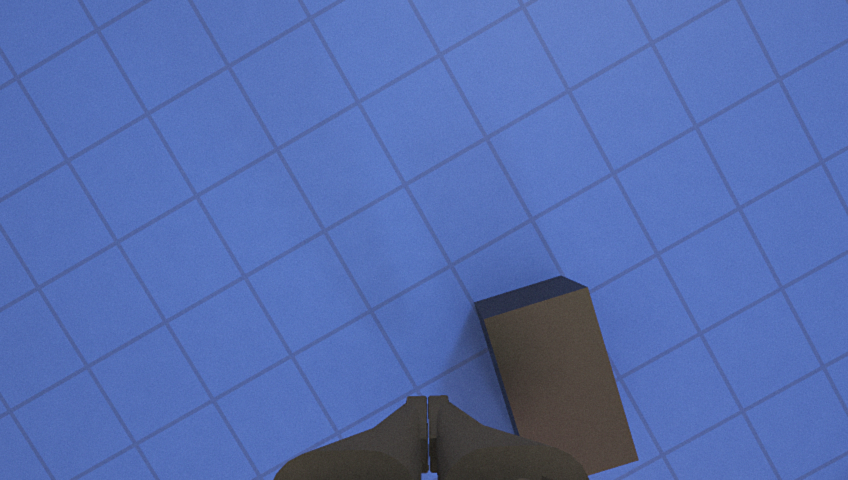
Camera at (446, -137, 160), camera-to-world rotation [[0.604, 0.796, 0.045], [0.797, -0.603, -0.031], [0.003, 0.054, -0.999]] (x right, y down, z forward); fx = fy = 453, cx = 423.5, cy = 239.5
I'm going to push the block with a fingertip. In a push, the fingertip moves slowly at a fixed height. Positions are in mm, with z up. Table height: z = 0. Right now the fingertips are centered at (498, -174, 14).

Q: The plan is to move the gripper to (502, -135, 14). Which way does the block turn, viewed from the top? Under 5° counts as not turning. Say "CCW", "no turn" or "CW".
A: CW
